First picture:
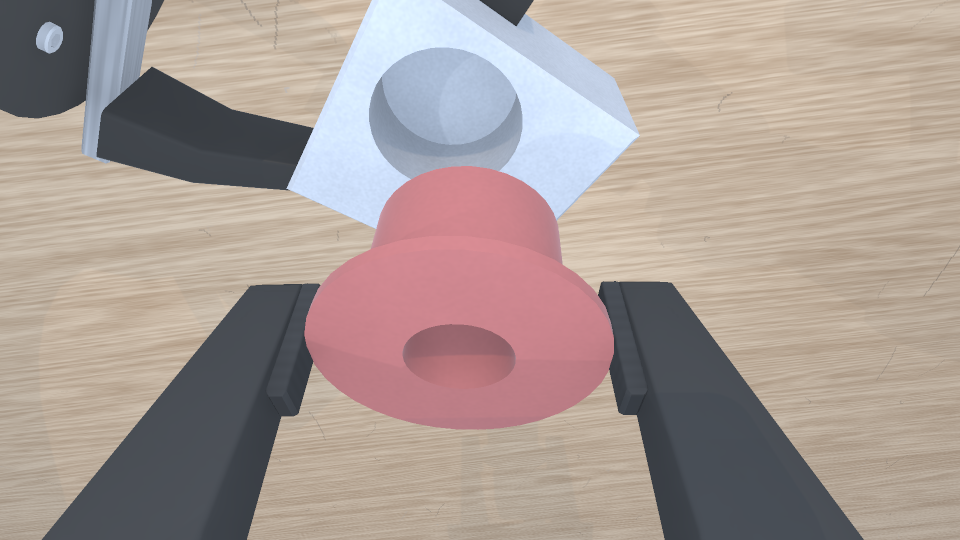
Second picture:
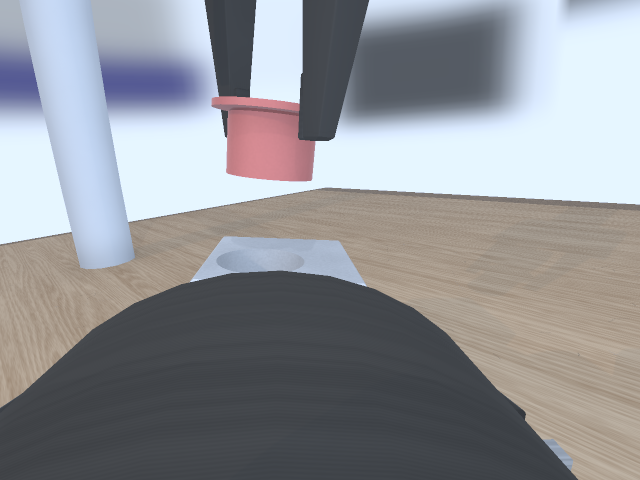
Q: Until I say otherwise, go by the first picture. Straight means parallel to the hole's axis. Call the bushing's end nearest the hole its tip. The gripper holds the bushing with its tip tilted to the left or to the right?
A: The tip is tilted to the right.

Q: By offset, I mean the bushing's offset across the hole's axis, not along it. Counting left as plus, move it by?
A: 4.9 mm

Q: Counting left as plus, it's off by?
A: -4.9 mm

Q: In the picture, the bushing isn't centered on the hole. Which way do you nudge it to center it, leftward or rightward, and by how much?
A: Leftward, 4.9 mm

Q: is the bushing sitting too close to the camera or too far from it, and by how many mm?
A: too far from the camera, 4.7 mm

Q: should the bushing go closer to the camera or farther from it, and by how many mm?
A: closer to the camera, 4.7 mm

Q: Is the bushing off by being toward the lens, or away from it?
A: Away from the lens, 4.7 mm.
